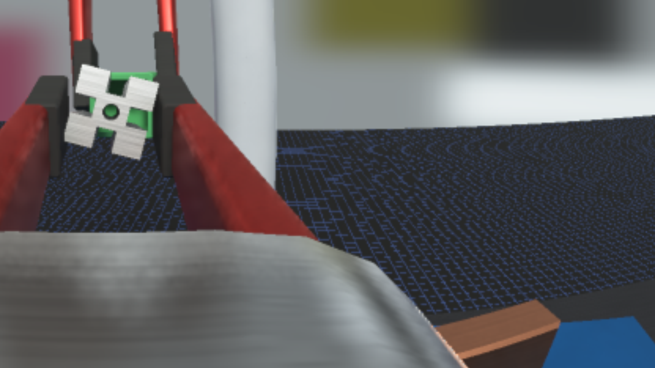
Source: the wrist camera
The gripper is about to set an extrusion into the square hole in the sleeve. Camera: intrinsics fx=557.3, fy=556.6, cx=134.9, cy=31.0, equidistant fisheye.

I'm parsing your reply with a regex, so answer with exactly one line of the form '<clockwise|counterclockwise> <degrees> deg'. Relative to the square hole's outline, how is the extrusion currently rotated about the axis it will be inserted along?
clockwise 14 deg
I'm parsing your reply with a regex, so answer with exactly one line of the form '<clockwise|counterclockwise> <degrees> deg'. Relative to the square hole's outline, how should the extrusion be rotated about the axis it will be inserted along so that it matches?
counterclockwise 14 deg
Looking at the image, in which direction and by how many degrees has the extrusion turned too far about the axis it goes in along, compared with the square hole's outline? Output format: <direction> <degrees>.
clockwise 14
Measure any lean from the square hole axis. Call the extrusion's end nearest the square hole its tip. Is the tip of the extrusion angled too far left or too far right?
Too far left
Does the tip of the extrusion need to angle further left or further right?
Further right
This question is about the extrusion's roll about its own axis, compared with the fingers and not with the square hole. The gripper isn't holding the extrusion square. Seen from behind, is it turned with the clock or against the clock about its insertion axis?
It's turned with the clock.
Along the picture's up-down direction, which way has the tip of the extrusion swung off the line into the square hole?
Downward
